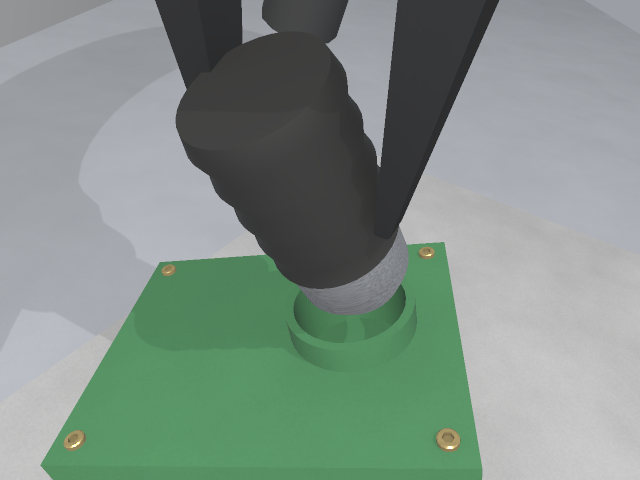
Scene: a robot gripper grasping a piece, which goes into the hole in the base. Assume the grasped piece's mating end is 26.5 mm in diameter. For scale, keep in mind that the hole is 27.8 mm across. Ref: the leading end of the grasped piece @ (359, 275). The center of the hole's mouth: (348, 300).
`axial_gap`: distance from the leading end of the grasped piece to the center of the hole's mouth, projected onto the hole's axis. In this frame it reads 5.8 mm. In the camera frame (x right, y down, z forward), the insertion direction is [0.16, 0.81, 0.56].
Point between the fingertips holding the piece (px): (304, 201)
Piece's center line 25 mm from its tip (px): (324, 214)
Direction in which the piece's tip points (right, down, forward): [0.35, 0.56, 0.75]
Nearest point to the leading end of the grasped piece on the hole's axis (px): (345, 282)
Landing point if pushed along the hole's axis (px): (362, 293)
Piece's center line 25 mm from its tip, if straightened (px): (345, 185)
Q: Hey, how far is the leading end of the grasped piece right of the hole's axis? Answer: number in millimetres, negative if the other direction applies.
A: 3.6
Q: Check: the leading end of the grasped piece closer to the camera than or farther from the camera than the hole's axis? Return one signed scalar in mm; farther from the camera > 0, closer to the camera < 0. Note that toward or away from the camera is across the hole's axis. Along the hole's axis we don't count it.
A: 1.8
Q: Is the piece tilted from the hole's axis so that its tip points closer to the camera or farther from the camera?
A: Farther
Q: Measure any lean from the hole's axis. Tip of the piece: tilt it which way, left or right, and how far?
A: 12° to the left
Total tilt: 21°
